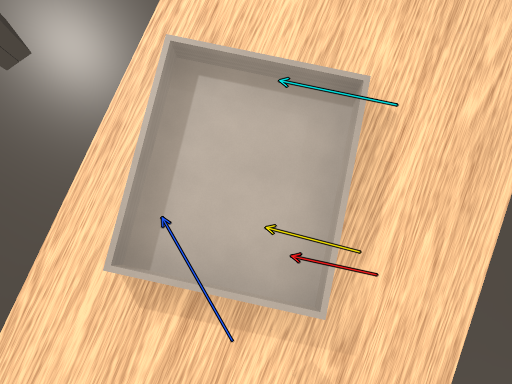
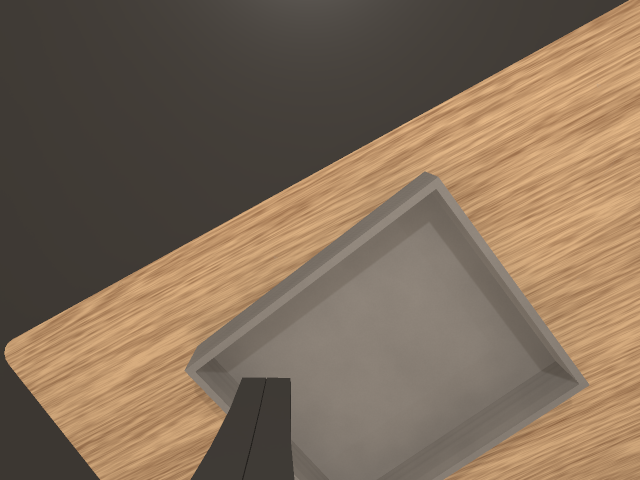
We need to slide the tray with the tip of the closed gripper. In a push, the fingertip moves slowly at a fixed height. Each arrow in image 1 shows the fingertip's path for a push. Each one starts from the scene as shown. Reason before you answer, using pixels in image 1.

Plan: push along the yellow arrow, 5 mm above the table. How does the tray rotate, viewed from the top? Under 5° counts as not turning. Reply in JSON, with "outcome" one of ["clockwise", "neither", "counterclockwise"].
Center of mass: (242, 175)
Path: (359, 251) to (266, 227)
Looking along the push, its line passes 30 mm left of the center of mass.
Pushing on the left turns it clockwise.
Answer: {"outcome": "clockwise"}

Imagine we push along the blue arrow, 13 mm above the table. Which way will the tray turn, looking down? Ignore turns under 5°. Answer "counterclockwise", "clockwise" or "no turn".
Center of mass: (242, 175)
Path: (232, 340) to (162, 217)
Looking along the push, its line passes 61 mm left of the center of mass.
Pushing on the left turns it clockwise.
Answer: clockwise
